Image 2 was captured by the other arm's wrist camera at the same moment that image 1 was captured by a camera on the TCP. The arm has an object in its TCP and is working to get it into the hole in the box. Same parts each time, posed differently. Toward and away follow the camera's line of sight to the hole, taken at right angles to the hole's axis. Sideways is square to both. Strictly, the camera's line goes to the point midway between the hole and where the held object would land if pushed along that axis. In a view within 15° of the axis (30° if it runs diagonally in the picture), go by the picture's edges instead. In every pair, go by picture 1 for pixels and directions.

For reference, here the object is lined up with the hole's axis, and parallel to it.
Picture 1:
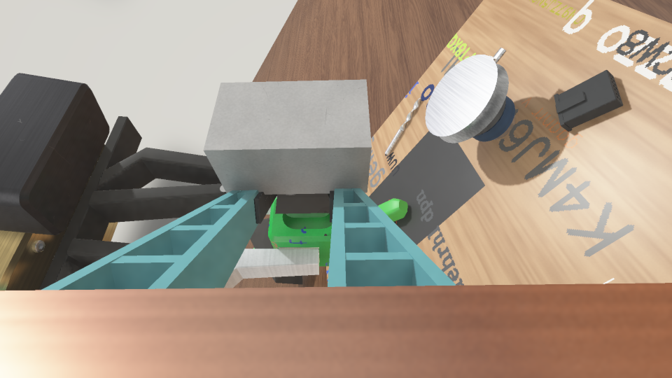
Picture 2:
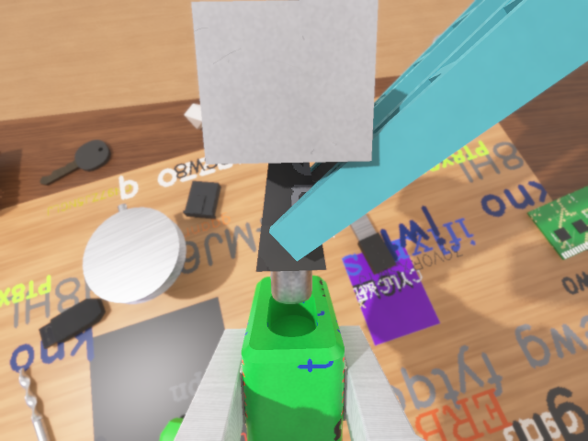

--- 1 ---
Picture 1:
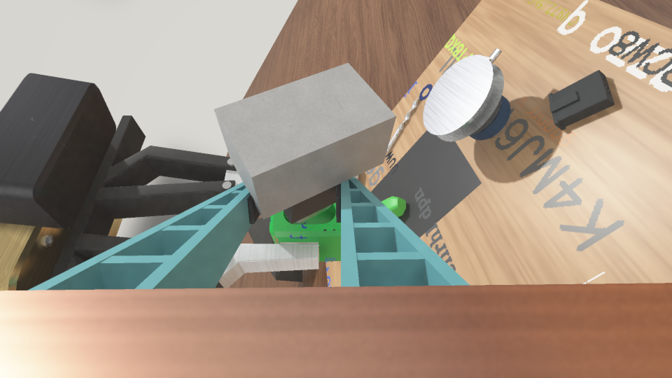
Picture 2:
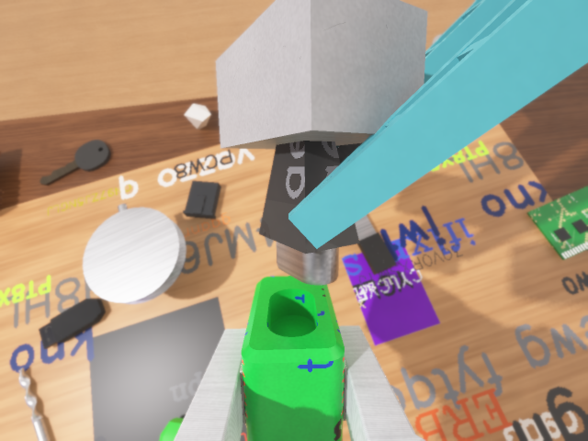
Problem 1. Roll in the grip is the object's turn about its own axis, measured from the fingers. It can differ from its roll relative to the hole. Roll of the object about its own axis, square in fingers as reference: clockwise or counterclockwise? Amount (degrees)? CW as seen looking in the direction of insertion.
counterclockwise, 30°

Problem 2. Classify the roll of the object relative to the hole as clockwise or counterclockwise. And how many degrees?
counterclockwise, 30°

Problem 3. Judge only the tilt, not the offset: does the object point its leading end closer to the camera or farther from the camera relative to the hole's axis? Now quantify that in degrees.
farther, 1°

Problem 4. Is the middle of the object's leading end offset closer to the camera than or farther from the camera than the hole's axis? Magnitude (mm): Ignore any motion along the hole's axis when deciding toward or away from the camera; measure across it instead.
closer, 4 mm

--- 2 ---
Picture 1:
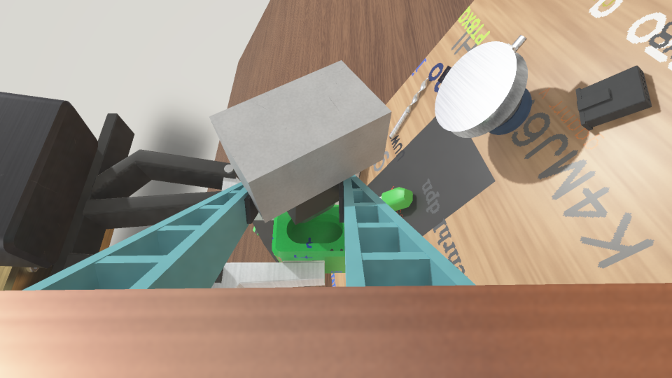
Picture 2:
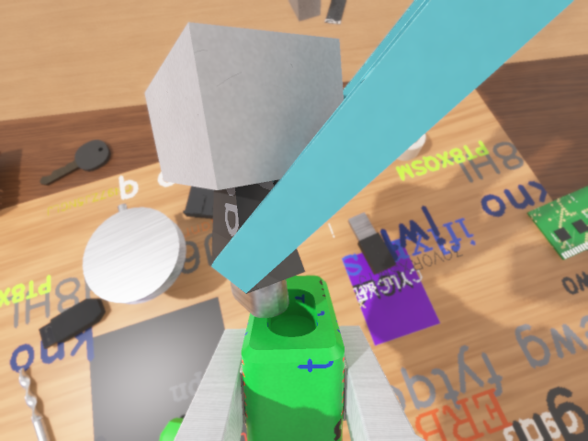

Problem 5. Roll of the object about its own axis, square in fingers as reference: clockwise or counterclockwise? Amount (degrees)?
counterclockwise, 32°

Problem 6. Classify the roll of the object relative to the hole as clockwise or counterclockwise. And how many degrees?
counterclockwise, 32°

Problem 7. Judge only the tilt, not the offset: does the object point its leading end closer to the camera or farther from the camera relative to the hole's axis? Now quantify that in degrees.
closer, 5°

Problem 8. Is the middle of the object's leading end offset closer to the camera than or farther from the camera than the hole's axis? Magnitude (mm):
farther, 9 mm

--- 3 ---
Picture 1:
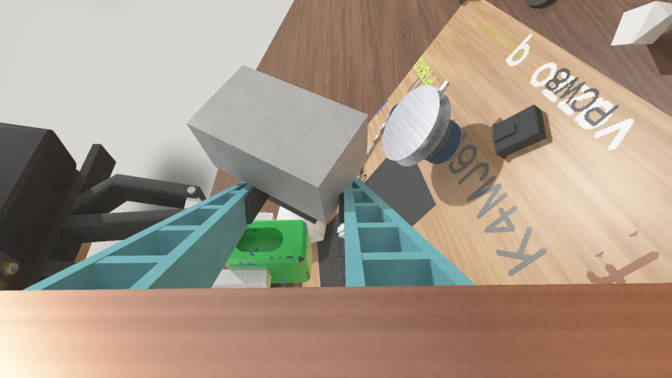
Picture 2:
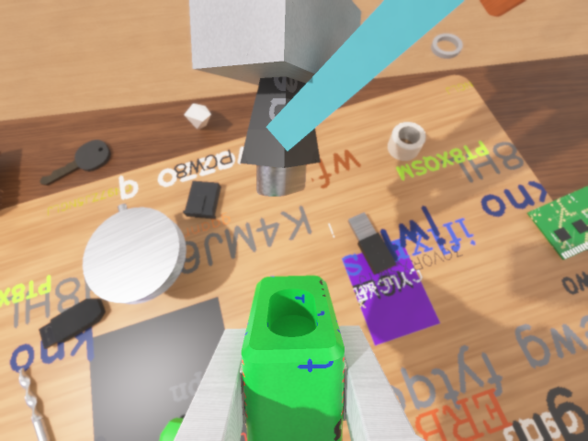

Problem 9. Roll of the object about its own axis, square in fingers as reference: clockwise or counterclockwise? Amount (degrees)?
clockwise, 31°

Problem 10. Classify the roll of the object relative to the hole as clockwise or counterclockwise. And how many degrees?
clockwise, 31°

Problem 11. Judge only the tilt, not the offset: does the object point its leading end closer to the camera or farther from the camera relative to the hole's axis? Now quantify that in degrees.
farther, 2°

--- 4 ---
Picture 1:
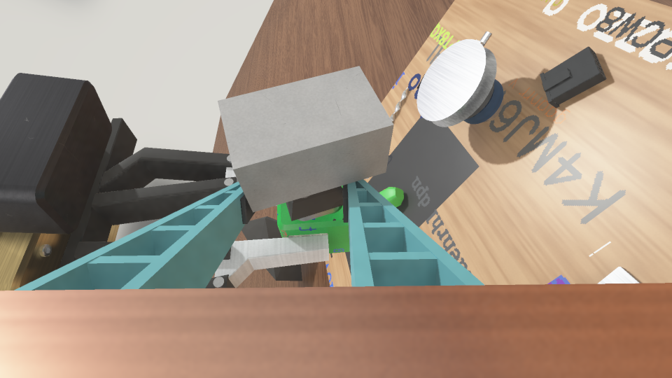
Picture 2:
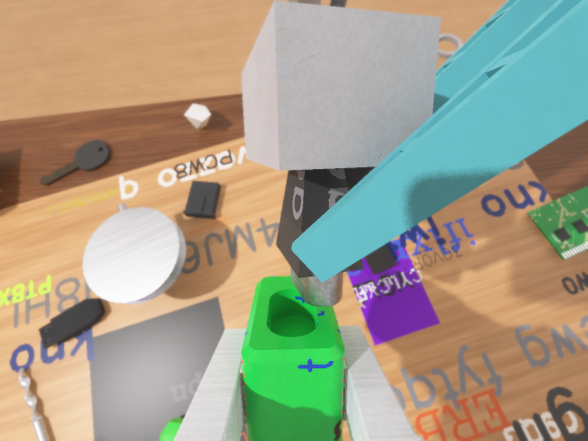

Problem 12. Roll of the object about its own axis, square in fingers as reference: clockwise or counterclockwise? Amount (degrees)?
counterclockwise, 19°

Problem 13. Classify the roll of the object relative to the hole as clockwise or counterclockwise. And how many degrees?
counterclockwise, 14°

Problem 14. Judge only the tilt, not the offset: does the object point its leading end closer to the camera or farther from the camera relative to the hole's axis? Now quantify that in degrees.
0°

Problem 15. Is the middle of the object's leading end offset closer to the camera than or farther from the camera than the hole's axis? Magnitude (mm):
closer, 6 mm
